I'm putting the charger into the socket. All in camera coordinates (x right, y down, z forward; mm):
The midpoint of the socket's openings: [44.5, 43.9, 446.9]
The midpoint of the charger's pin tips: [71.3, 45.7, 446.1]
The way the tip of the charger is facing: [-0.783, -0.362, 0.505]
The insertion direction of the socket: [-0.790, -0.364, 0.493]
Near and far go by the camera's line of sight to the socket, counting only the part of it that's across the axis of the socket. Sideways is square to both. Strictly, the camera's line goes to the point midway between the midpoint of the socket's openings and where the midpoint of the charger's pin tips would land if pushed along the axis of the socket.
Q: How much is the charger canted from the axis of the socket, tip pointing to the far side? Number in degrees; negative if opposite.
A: 1
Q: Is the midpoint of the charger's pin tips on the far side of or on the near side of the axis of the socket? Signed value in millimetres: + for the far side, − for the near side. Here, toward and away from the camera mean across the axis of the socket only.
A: 11.3
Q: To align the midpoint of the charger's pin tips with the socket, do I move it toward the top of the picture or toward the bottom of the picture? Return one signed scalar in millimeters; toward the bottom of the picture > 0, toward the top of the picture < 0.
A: 10.0
